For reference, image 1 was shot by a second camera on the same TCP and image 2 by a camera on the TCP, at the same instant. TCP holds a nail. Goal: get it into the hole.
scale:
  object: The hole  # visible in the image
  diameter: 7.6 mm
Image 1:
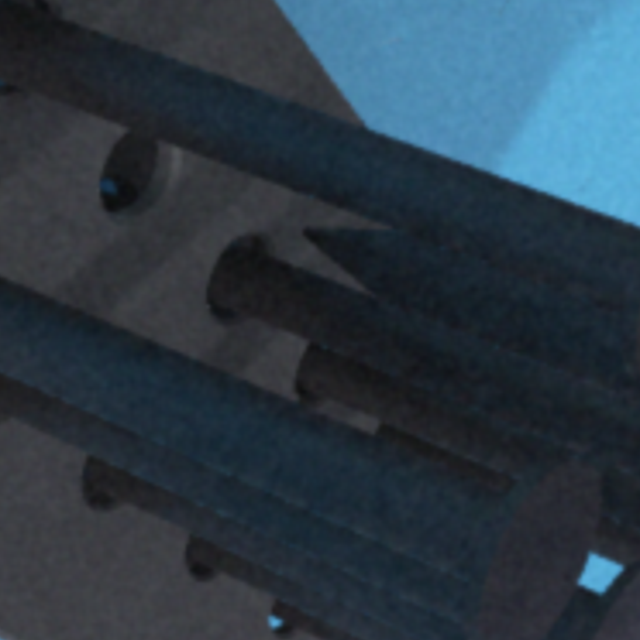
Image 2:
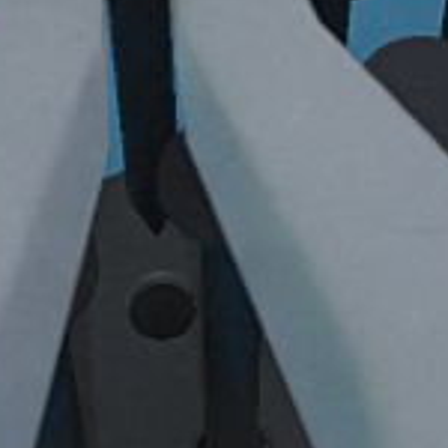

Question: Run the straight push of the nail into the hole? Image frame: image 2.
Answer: Yes. It's lined up and straight, so push it straight in.
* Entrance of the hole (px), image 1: [141, 173]
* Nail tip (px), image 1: [306, 231]
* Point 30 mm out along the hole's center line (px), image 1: [467, 300]
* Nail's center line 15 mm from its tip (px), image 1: [474, 296]
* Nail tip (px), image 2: [157, 231]
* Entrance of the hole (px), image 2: [162, 305]
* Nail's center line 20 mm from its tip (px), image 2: [148, 124]
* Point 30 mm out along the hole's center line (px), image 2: [152, 158]
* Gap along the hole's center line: 15.3 mm
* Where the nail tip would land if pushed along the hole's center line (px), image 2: [161, 301]
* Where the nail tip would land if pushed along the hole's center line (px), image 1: [145, 169]
